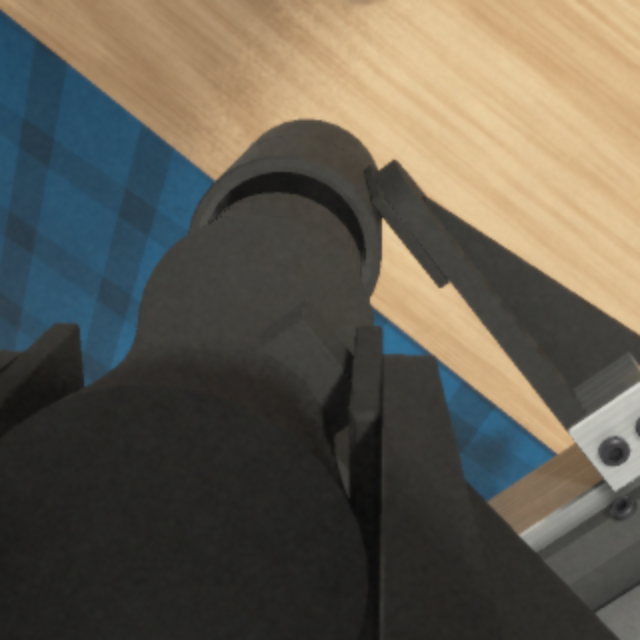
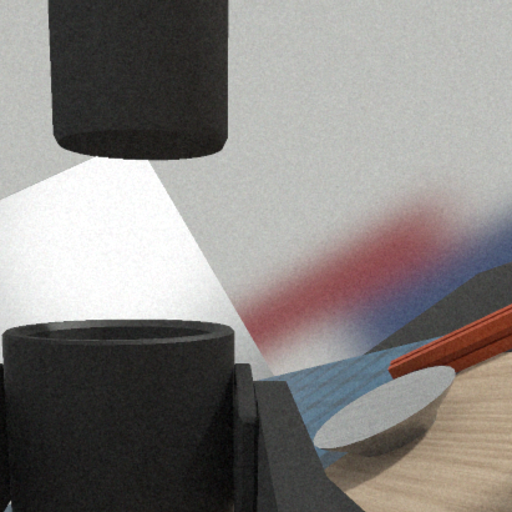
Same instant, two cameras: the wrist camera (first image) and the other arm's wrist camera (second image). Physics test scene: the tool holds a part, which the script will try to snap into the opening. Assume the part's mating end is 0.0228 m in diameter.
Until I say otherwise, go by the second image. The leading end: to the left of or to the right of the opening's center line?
Right
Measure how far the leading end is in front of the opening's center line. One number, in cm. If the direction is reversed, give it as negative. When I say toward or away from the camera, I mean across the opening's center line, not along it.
-0.08
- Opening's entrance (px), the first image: (284, 254)
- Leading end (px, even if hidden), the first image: (279, 274)
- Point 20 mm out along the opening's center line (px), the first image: (270, 287)
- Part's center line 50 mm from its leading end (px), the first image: (224, 415)
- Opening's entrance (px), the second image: (121, 328)
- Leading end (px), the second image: (141, 146)
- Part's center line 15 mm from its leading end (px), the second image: (139, 24)
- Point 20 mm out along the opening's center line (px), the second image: (117, 176)
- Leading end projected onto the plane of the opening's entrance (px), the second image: (145, 327)
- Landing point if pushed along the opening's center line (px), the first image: (294, 236)
